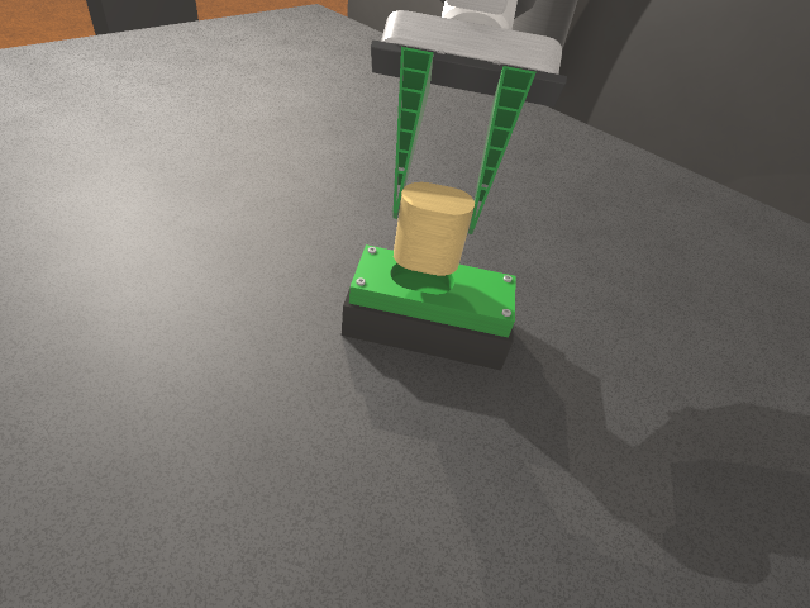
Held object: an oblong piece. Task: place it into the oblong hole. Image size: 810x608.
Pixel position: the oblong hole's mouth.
x=422, y=276

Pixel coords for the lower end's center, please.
x=426, y=258

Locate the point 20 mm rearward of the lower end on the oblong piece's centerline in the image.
x=431, y=232

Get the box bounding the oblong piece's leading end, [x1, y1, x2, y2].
[393, 242, 458, 275]

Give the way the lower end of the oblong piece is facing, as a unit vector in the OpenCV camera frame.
[-0.11, 0.70, 0.70]

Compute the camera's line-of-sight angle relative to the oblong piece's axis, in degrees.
51

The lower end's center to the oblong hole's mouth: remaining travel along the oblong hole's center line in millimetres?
15.6 mm

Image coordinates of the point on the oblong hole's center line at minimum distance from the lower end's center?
x=426, y=258

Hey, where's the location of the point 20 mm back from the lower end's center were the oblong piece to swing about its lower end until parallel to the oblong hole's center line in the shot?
x=431, y=232

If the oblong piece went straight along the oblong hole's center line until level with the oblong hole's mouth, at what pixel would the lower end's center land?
x=422, y=276
